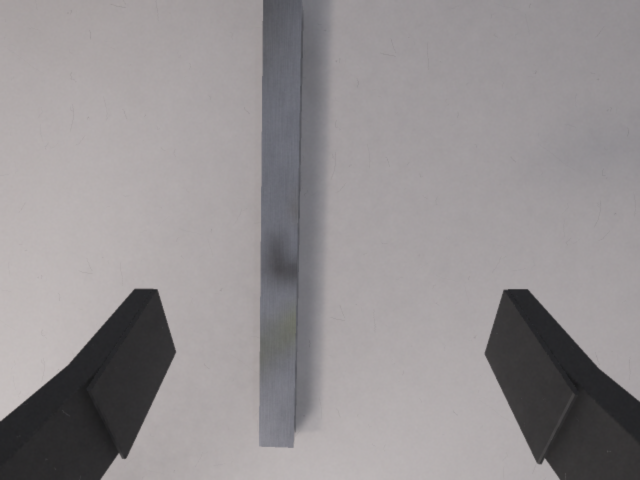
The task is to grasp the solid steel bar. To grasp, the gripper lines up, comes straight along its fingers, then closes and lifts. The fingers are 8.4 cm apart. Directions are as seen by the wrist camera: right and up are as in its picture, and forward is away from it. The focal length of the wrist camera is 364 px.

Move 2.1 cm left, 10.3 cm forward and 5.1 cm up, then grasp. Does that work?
Yes

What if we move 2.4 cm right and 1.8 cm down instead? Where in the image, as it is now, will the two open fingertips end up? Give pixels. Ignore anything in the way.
(258, 391) and (585, 394)

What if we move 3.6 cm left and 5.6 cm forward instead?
(137, 291) and (340, 291)

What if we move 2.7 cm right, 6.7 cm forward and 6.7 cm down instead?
(291, 438) and (482, 440)
